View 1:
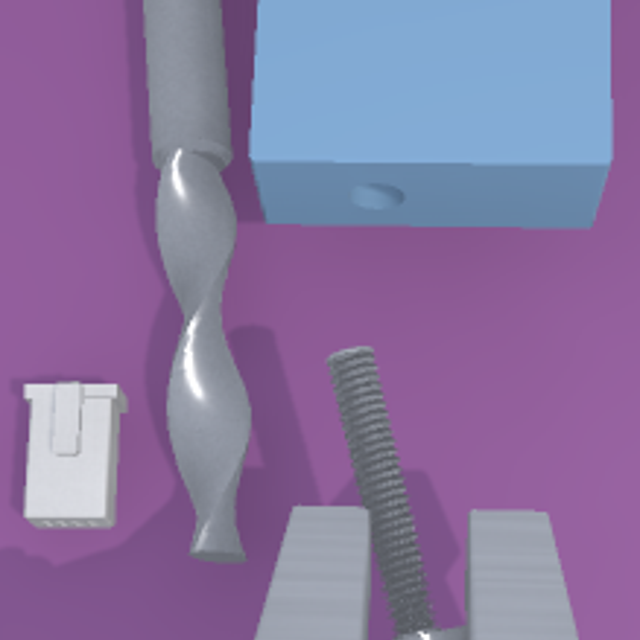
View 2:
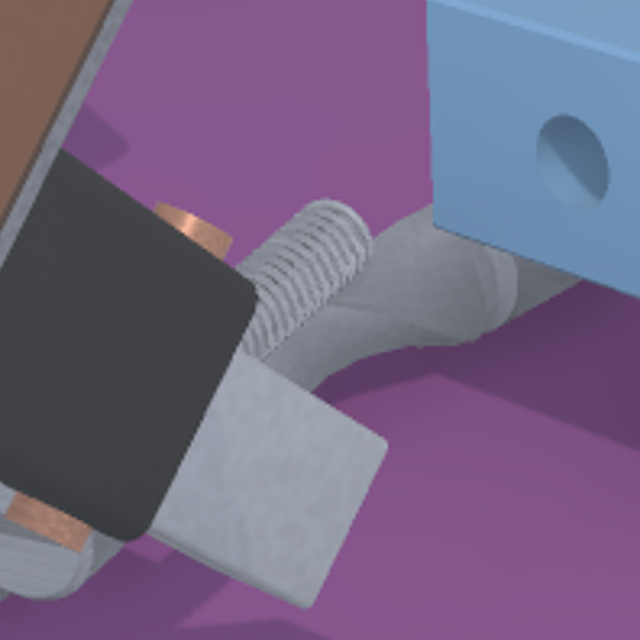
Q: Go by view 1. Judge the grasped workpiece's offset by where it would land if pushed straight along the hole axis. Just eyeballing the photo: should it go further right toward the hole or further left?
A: It should go further right.
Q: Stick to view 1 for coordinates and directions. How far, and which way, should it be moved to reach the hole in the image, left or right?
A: 2.6 mm right
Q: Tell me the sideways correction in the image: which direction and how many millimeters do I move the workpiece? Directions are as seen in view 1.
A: Right, 2.6 mm
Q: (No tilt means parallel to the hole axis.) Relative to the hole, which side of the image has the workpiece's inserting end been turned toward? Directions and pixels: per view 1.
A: Left
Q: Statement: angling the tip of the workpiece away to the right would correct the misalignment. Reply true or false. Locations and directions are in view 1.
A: true
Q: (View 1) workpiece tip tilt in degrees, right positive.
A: -15
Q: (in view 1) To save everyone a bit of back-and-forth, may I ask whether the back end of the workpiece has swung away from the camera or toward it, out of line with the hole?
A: Away
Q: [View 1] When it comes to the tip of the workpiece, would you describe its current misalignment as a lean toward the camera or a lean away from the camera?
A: Toward
